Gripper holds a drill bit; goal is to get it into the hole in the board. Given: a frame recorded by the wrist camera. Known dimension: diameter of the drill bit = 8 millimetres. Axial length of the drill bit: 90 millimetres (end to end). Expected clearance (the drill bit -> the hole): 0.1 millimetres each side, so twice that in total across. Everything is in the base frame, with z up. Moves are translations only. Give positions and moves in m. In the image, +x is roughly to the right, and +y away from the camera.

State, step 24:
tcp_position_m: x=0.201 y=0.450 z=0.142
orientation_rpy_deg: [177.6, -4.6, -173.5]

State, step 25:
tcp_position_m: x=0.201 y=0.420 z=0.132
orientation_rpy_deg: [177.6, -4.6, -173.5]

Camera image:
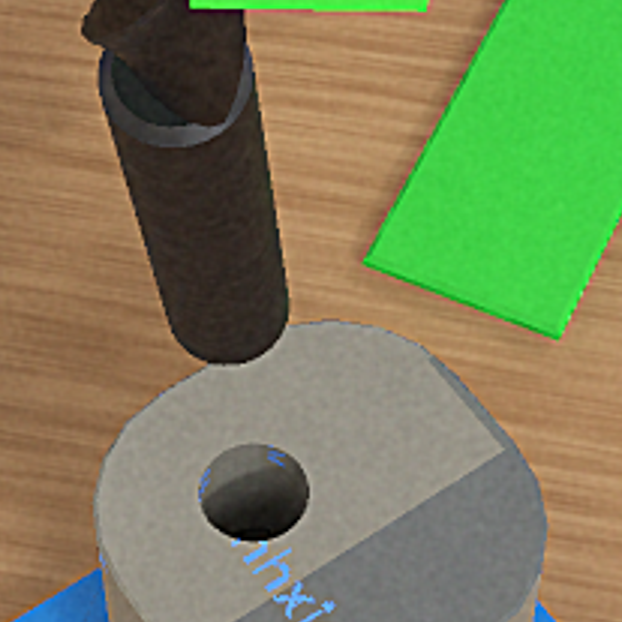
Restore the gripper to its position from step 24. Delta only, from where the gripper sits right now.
x=0.000 y=0.030 z=0.010
